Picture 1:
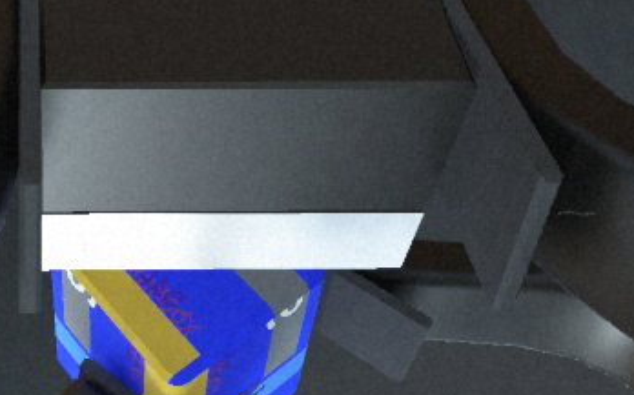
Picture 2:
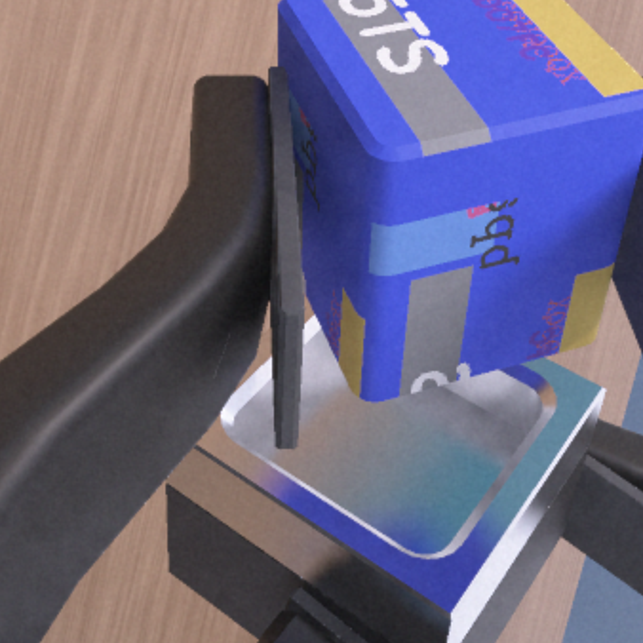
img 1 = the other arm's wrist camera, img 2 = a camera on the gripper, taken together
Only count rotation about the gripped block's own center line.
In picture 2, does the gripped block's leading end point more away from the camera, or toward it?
Away

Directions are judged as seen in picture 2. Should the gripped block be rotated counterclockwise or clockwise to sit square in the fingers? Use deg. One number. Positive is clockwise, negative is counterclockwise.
16.6

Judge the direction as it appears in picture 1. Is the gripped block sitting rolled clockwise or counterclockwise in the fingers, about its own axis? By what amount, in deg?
Clockwise, 16.6°

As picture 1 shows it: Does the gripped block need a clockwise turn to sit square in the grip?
No

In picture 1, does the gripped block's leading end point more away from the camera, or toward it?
Toward

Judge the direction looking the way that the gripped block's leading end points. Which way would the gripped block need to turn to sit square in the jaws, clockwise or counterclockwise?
Clockwise
